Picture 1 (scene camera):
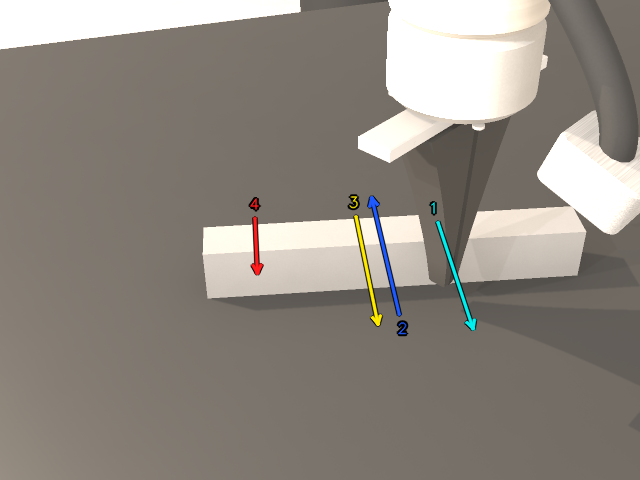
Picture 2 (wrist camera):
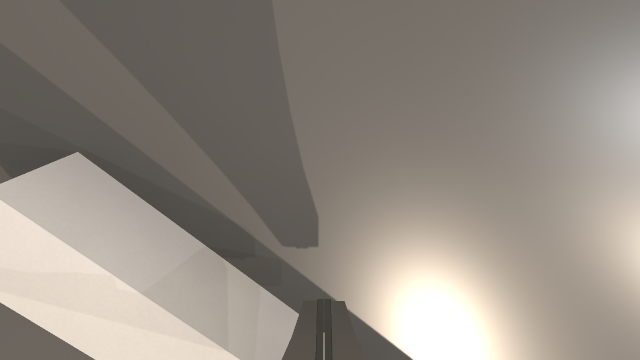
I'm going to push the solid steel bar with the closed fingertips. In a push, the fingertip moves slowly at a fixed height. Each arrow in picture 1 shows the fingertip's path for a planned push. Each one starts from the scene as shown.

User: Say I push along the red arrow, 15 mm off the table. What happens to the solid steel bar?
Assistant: It slides, and turns counterclockwise by about 15° (seen from above).

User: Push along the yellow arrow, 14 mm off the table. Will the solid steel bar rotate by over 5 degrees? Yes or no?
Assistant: Yes

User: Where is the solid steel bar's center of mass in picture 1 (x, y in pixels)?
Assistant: (392, 251)
